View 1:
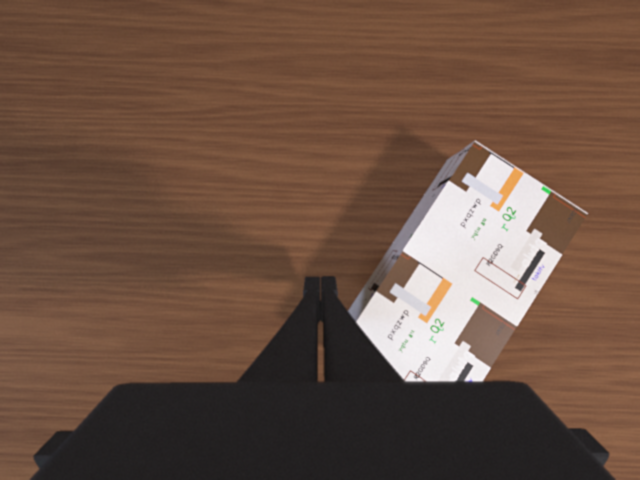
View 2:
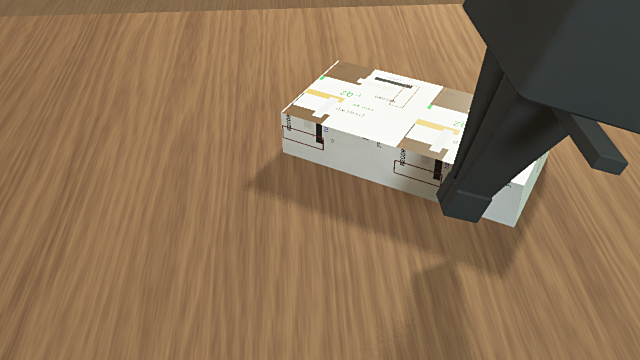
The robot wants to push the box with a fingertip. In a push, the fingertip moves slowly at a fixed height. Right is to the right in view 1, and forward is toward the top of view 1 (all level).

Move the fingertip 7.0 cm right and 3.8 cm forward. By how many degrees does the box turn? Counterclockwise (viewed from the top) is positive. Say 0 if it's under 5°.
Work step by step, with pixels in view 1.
The push goes from (320, 291) to (446, 221).
In view 1, it goes mostly right.
The center of mass is at (447, 282). Projected to the push's height, it's at (453, 283).
The push's line passes above the center of mass.
Pushing right, above the center of mass, turns it clockwise.
Answer: -10
